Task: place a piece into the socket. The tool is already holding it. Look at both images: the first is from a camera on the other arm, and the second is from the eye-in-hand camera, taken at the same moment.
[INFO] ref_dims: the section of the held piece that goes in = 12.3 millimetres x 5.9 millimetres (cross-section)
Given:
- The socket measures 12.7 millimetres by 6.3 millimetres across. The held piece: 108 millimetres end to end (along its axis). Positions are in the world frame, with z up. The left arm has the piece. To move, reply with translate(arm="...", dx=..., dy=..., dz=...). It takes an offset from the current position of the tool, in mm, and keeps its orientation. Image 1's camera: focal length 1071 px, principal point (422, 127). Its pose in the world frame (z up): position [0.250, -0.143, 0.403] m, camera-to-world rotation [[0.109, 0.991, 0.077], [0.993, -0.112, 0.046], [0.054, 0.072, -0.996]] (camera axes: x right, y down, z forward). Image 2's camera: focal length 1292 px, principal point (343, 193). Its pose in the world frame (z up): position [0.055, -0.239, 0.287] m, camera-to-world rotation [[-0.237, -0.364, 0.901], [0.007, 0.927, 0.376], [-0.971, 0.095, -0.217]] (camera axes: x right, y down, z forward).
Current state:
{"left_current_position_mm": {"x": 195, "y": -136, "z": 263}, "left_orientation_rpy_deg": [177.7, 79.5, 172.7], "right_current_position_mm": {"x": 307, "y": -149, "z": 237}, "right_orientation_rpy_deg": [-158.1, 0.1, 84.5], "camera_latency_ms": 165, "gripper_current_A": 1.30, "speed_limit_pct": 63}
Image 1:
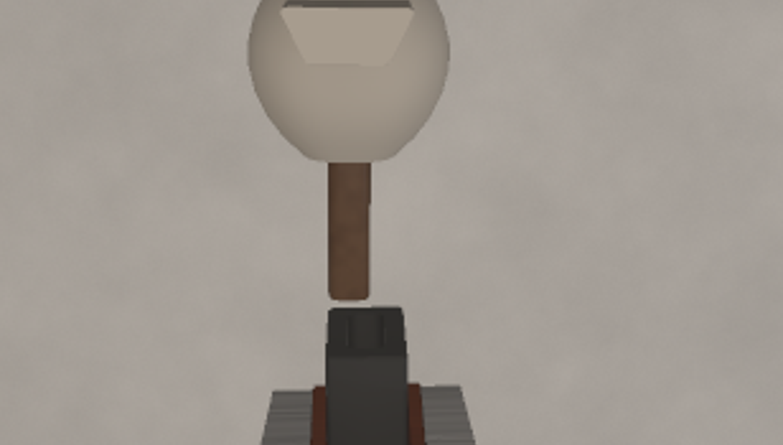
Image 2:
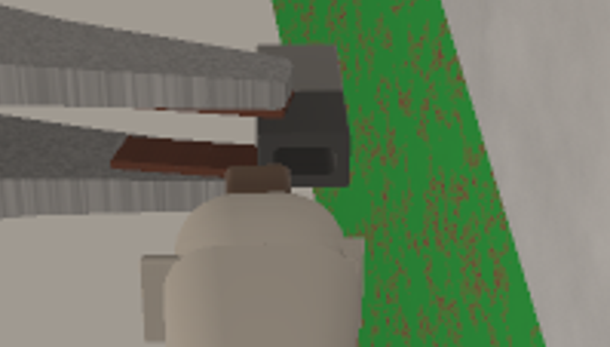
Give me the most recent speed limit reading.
63%
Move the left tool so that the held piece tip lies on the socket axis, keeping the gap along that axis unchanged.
translate(arm="left", dx=-1, dy=2, dz=-9)
